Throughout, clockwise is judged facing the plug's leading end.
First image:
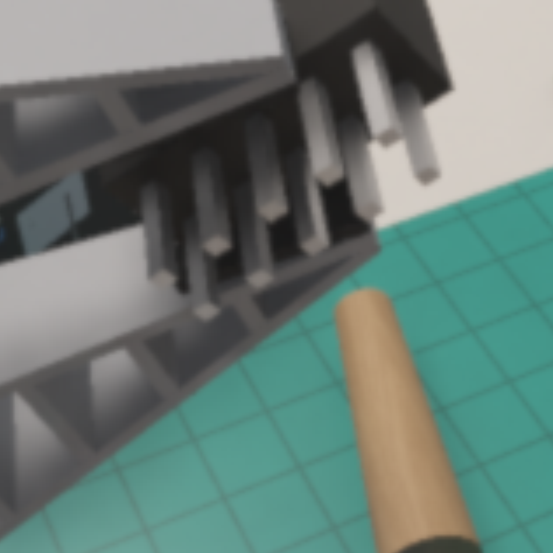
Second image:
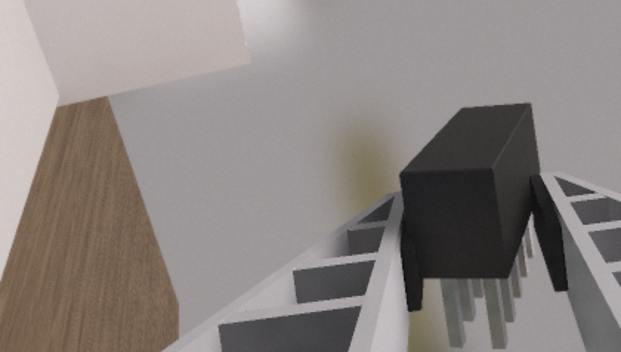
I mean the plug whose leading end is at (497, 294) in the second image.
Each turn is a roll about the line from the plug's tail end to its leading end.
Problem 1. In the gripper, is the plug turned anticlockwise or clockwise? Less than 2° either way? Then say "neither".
anticlockwise
